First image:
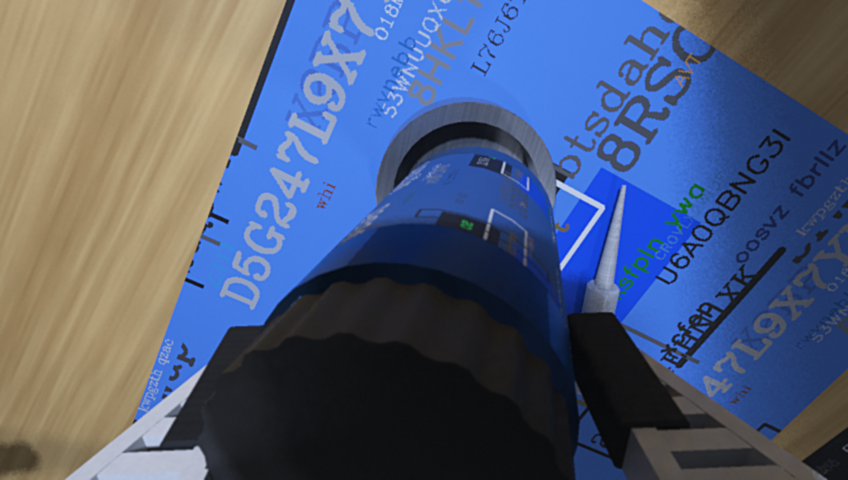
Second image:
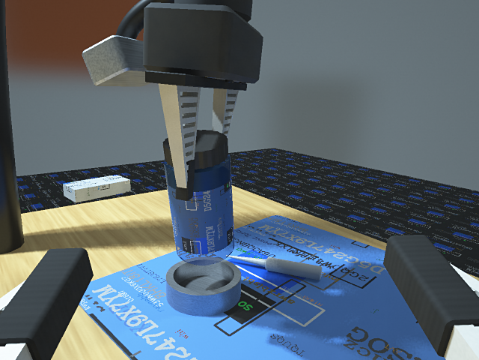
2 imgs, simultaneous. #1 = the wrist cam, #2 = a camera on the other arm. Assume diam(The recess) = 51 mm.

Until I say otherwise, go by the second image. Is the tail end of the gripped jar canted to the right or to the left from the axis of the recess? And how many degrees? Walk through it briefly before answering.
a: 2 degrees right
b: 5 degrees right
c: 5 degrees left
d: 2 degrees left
Leading end at (205, 247)
50 mm back along its center line: (200, 194)
If it were straight, that would be at (206, 189)
The difference has a component of 5.4 px to the left
At about 1.3 px/mm, that's 5.4 / 1.3 = 4.2 mm
Its tail end leans asin(4.2 / 50) = 5° that way, so its leading end points to the right
Final answer: c

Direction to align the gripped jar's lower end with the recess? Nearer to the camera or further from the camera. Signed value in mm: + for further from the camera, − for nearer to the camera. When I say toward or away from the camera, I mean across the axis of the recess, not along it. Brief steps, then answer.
The second image: leading end at (205, 247), recess at (203, 273)
The first image: leading end at (471, 224), recess at (466, 196)
Let g be the gap along the axis, d the offset away from the second image's camera, and s the offset to the right in the second image
s ≈ 1.4 mm
In the second image it looks 20.7 mm out along the axis: 0.87 g + 0.49 d = 20.7
In the first image it looks -0.9 mm across the axis (right is positive): 1.0 d + 0.06 s = -0.9
Solving: g = 24.3 mm, d = -1.0 mm
Final answer: 1.0

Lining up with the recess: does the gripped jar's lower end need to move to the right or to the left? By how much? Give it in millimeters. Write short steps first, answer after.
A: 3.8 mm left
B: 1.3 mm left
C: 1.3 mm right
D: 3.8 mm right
Leading end at (205, 247), recess at (203, 273)
Gap along the axis ≈ 24.3 mm
Pushed straight in, it lands at (205, 274)
Its miss has a component of 1.6 px to the right
Scale that way ≈ 1.2 px/mm
Offset = 1.6 / 1.2 = 1.3 mm
Final answer: B

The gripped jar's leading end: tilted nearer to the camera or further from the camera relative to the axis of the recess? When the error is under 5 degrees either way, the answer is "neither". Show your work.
If it were straight, the gripped jar would be seen about 65° from end-on
It's seen about 53° from end-on
Its tail end leans 65 - 53 = 12° nearer to the camera, so its leading end points further from the camera
Final answer: Further
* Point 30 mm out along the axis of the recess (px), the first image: (475, 226)
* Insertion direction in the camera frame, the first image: [-0.01, -0.38, 0.92]
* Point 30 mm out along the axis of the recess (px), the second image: (204, 240)
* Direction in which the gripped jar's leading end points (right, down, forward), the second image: [0.03, 0.89, 0.45]
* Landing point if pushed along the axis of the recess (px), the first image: (464, 200)

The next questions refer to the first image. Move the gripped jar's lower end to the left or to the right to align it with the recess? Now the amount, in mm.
0.9 mm right
